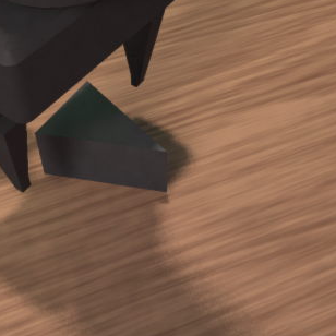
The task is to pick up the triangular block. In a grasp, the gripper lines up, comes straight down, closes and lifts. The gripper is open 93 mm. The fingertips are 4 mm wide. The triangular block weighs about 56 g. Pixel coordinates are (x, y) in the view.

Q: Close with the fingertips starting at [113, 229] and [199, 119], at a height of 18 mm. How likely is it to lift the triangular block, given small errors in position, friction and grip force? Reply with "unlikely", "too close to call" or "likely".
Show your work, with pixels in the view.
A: Way in: clear.
The fingers overlap it by 17 mm from their tips.
Width at the pads: 3 mm
Once gripped, the pads press on it about 20° from head-on.
Weight: about 56 g
Center of mass: [97, 141], 43 mm horizontally from the middle of where it's gripped
The pads can hold that.
Answer: likely
